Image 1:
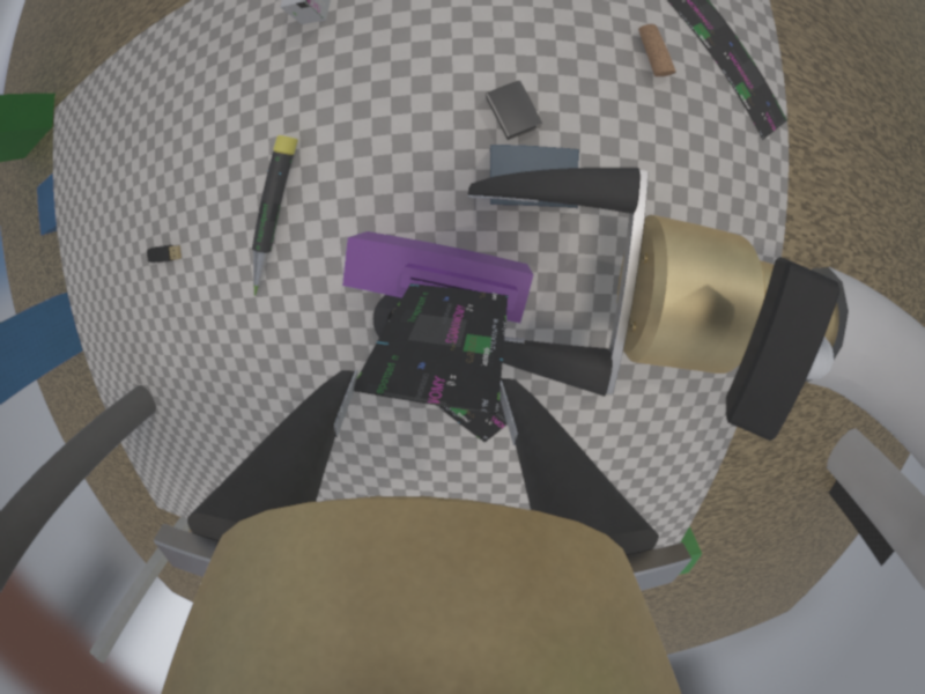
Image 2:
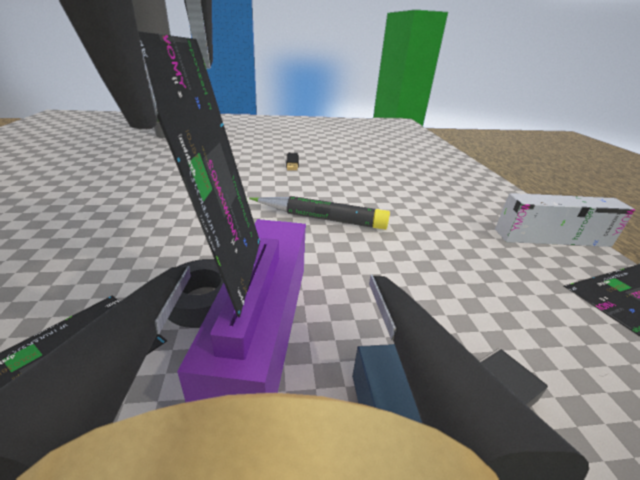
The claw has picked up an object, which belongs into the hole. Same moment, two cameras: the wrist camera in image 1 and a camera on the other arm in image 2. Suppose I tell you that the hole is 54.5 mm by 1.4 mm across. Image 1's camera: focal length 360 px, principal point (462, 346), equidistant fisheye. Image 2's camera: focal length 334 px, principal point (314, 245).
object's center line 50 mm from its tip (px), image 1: (440, 343)
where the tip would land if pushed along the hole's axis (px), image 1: (458, 288)
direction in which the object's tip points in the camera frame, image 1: [0.14, -0.59, 0.79]
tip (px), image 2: (251, 273)
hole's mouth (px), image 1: (458, 288)
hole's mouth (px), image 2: (251, 278)
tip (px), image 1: (458, 289)
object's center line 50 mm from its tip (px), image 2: (210, 156)
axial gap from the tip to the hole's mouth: 2.5 mm

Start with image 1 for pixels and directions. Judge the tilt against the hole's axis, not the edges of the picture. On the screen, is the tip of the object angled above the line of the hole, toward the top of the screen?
Yes
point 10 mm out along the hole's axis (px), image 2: (249, 258)
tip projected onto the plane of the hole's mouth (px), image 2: (251, 278)
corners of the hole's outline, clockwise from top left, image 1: (412, 277), (505, 297), (505, 300), (412, 279)
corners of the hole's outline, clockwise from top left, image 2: (263, 244), (266, 244), (233, 323), (229, 323)

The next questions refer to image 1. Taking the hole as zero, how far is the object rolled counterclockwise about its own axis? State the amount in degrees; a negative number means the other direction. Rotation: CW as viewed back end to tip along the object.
+7
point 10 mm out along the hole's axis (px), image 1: (457, 293)

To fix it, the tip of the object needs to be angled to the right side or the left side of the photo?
It needs to be angled to the left side.

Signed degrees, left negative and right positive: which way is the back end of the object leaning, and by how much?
-4°

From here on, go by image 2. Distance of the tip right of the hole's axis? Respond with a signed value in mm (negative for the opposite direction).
+0.1
